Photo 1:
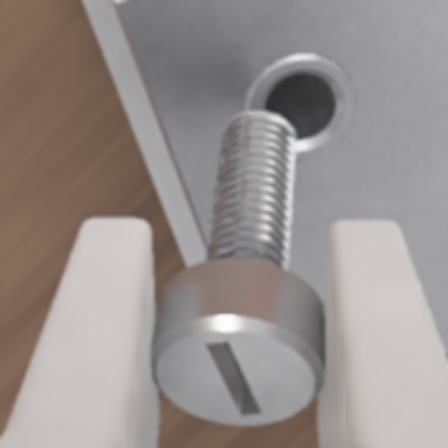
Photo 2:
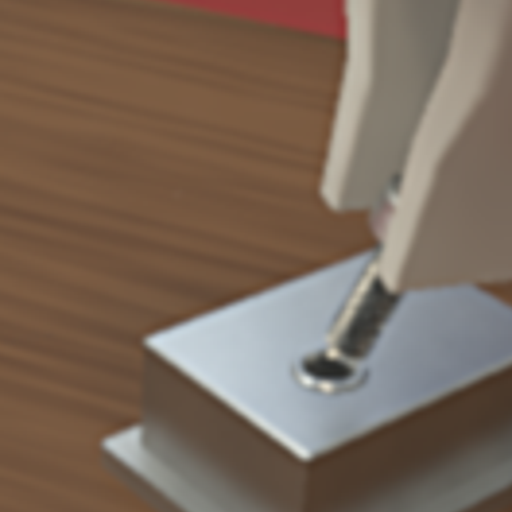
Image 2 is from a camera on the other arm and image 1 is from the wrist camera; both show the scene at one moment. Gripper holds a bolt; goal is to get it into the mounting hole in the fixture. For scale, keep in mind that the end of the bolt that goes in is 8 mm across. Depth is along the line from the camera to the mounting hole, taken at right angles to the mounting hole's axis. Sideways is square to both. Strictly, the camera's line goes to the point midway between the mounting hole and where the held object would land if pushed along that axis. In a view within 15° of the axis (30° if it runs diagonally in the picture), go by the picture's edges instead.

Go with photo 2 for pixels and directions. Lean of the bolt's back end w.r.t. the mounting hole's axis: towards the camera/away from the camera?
towards
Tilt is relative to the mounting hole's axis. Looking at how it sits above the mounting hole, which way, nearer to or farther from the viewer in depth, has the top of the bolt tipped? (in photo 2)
Toward the viewer
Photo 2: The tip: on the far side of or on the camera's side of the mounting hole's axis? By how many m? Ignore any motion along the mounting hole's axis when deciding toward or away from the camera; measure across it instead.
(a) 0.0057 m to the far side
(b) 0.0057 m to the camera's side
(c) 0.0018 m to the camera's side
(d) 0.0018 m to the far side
b
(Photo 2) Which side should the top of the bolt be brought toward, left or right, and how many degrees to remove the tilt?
Left, 21°
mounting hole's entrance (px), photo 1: (301, 110)
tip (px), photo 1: (259, 137)
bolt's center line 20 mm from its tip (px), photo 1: (244, 280)
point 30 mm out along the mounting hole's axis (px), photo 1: (370, 242)
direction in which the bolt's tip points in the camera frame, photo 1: [0.12, -0.70, 0.70]
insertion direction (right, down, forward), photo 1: [-0.10, -0.46, 0.88]
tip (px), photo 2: (346, 346)
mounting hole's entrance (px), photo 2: (329, 365)
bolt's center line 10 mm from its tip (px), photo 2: (372, 301)
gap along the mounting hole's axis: 0.0077 m
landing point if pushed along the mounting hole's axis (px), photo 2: (342, 385)
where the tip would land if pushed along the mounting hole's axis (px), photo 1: (247, 109)
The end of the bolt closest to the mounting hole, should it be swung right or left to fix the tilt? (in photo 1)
It should be swung left.
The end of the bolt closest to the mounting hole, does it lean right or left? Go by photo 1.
It leans right.
